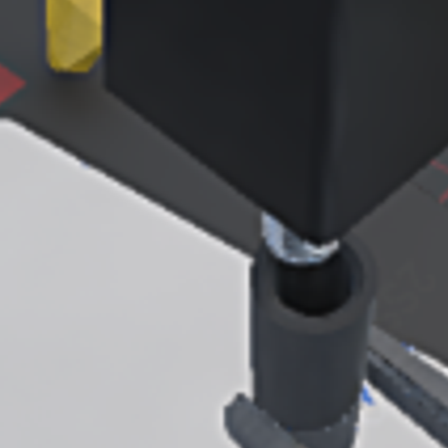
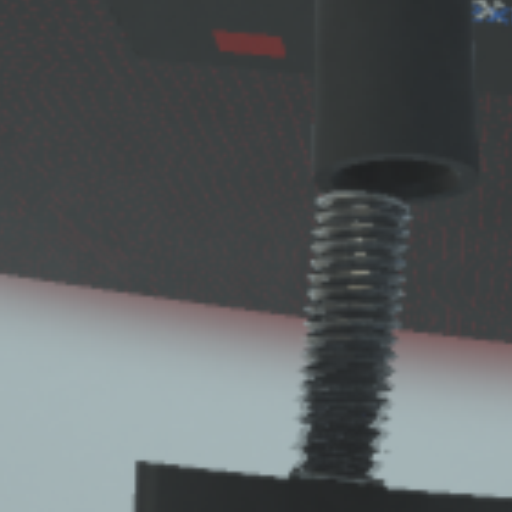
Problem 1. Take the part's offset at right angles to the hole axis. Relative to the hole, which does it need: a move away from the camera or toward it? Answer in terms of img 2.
toward

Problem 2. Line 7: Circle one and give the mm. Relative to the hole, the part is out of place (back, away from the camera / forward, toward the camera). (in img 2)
Back, away from the camera, 3.9 mm

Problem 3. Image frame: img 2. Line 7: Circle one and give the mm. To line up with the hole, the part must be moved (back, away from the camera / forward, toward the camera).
Forward, toward the camera, 3.9 mm

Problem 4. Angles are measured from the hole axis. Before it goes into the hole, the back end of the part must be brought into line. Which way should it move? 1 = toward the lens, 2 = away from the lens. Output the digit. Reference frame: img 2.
1

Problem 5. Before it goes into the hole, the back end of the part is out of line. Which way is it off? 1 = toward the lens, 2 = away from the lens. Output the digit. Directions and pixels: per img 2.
2

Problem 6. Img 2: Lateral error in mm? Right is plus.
-2.6 mm

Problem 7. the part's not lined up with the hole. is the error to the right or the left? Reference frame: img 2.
to the left

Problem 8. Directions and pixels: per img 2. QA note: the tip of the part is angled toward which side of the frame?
Right

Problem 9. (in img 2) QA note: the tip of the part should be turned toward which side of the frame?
Left
